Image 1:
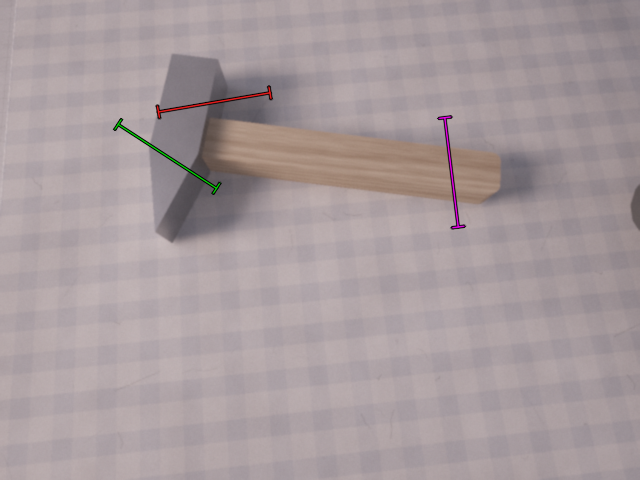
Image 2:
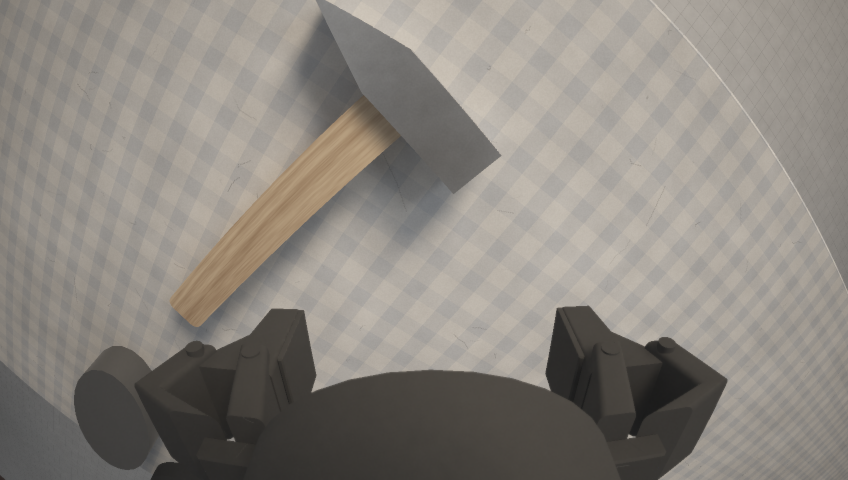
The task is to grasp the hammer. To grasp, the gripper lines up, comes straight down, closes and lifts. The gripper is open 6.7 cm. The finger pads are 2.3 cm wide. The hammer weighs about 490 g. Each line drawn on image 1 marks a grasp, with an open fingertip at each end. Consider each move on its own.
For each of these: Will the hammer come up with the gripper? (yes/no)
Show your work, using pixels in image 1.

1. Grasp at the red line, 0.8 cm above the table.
Open fingertips: (158, 111) and (269, 92)
Way in: clear.
The fingers overlap it by 1.8 cm from their tips.
Width at the pads: 3.6 cm
Once gripped, the pads press on it head-on.
Weight: about 490 g
Center of mass: (202, 136), 2.4 cm horizontally from the middle of where it's gripped
The pads can hold that.
Answer: yes

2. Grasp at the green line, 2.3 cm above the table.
Open fingertips: (118, 124) and (216, 188)
Way in: clear.
The fingers overlap it by 0.3 cm from their tips.
Width at the pads: 3.2 cm
Once gripped, the pads press on it about 5° from head-on.
Weight: about 490 g
Center of mass: (202, 136), 2.2 cm horizontally from the middle of where it's gripped
The pads can hold that.
Answer: yes
